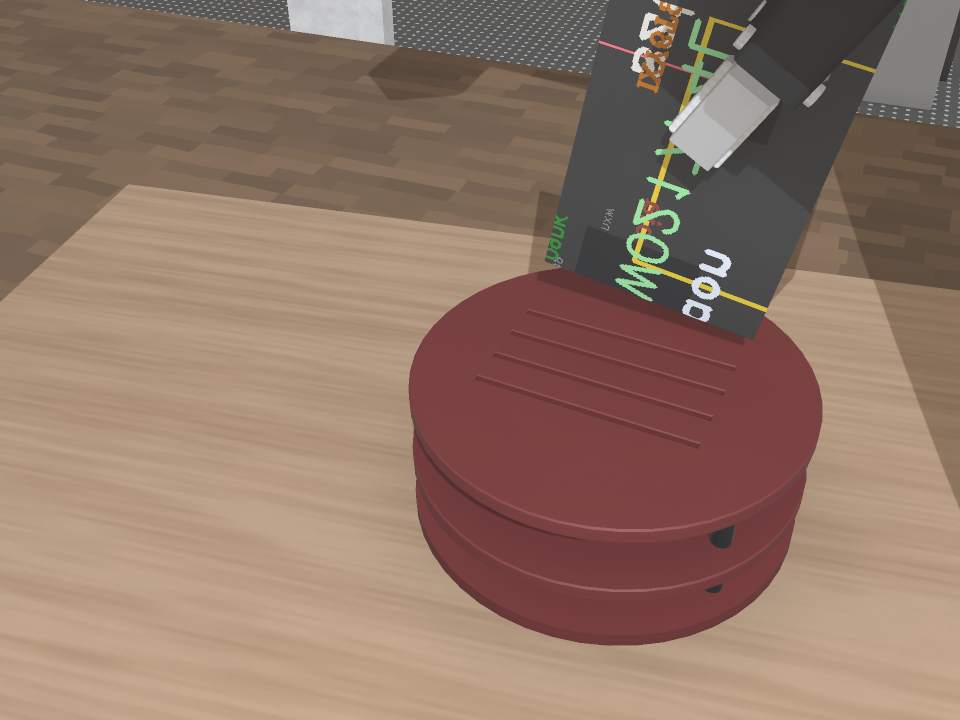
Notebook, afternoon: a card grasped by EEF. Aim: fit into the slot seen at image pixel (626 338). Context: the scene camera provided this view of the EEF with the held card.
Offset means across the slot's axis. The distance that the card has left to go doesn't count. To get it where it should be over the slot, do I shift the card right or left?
left
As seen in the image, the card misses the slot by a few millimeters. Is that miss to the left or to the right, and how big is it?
To the right, 3.9 mm
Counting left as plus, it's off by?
-3.9 mm
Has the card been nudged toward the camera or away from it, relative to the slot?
Away from it
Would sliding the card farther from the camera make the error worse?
Yes
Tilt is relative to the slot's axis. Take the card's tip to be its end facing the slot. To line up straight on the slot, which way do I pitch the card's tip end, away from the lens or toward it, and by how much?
Toward the lens, 3°
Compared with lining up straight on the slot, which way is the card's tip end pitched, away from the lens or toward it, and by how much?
Away from the lens, 3°
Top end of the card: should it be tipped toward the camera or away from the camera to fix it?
away
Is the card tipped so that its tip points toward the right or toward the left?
Its tip points toward the left.
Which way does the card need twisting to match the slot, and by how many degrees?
Clockwise, 4°
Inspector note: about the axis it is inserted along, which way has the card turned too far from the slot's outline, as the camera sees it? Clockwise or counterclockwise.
counterclockwise
